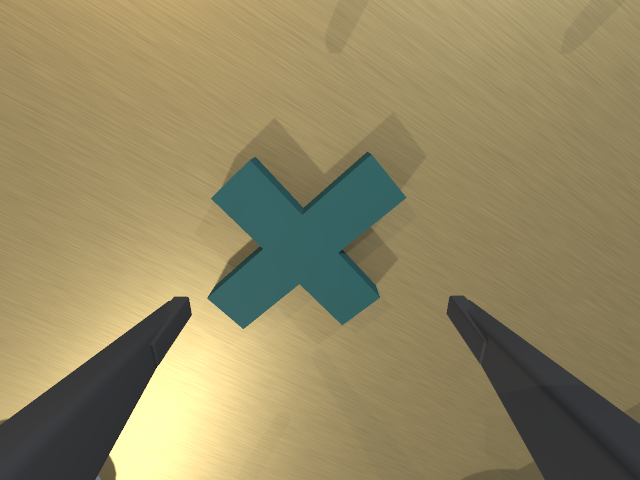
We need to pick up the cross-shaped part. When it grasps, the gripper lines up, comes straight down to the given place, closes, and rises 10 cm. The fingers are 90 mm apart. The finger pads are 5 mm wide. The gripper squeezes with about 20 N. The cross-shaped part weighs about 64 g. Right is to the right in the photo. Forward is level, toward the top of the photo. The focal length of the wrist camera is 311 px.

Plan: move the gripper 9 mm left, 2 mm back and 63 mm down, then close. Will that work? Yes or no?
No

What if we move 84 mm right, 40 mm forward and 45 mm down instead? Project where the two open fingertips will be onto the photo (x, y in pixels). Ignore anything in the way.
[406, 171] and [609, 171]

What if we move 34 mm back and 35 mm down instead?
[228, 325] and [410, 324]

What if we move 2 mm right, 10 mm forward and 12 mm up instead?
[177, 299] and [472, 298]

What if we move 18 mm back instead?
[198, 347] and [440, 346]

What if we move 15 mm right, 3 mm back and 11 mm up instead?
[225, 332] and [506, 331]

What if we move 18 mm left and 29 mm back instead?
[155, 371] and [390, 370]

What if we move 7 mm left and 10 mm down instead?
[181, 291] and [418, 290]
